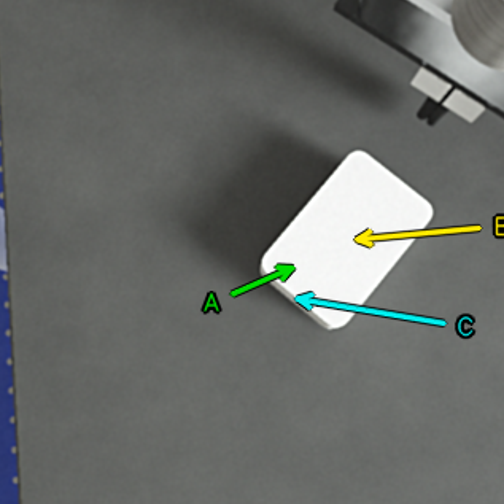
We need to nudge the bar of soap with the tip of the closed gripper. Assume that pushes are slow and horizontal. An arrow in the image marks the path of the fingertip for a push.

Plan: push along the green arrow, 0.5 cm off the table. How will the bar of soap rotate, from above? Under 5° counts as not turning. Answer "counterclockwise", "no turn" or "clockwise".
no turn
